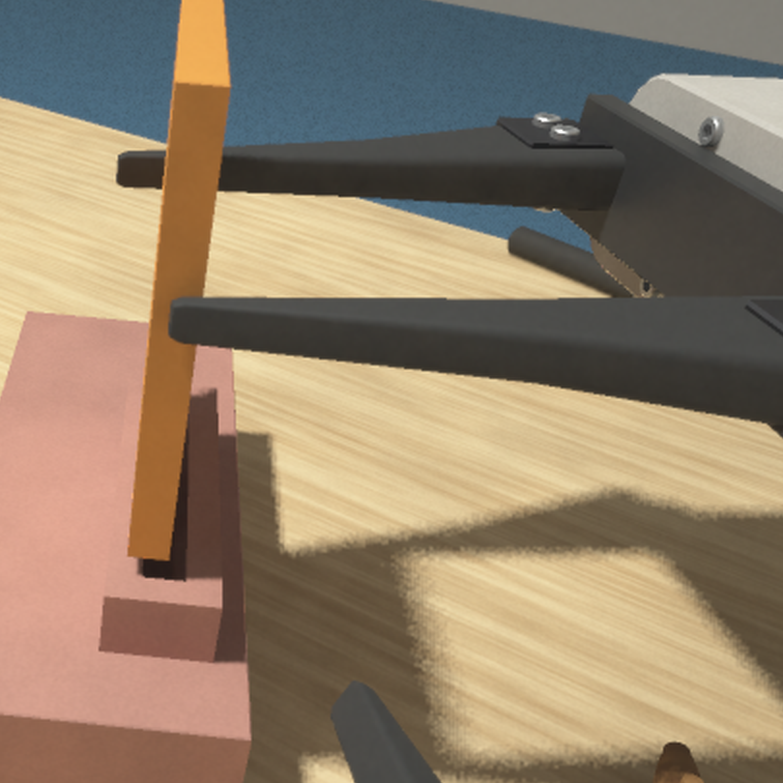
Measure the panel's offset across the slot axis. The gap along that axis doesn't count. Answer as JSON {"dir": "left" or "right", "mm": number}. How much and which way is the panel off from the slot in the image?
{"dir": "left", "mm": 3.0}
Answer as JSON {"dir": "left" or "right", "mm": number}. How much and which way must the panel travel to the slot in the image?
{"dir": "right", "mm": 3.0}
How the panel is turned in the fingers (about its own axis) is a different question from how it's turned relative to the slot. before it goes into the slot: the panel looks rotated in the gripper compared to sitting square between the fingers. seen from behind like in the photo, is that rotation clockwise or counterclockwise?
clockwise
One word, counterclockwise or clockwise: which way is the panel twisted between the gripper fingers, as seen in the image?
clockwise
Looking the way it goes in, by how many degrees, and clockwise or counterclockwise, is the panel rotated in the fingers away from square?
It's rotated 10° clockwise away from square.
